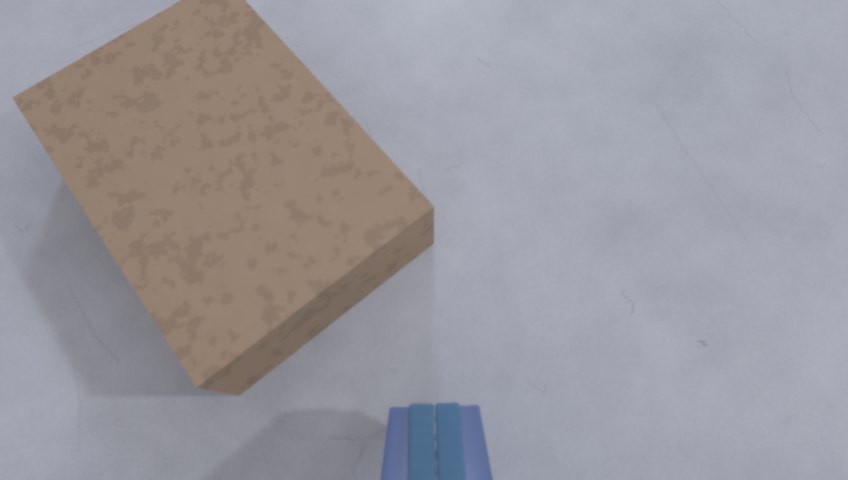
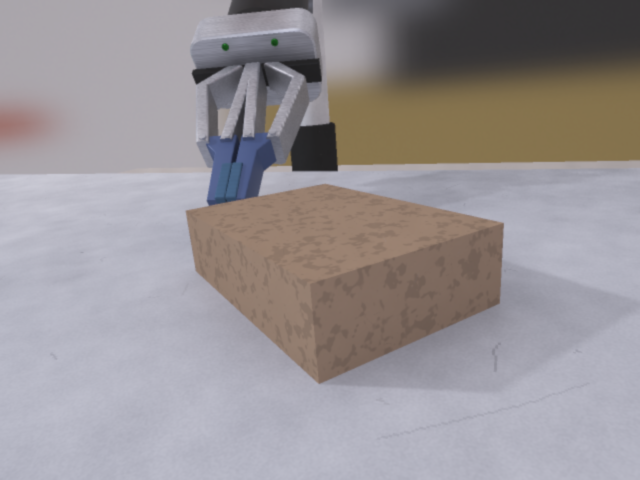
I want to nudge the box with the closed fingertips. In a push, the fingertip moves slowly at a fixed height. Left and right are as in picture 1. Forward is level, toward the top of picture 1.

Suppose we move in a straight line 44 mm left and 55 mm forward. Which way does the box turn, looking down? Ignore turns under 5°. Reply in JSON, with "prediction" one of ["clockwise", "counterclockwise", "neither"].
{"prediction": "neither"}

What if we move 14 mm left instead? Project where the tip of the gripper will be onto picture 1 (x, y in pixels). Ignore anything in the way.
[378, 431]

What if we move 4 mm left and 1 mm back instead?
[418, 435]

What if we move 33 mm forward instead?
[434, 301]
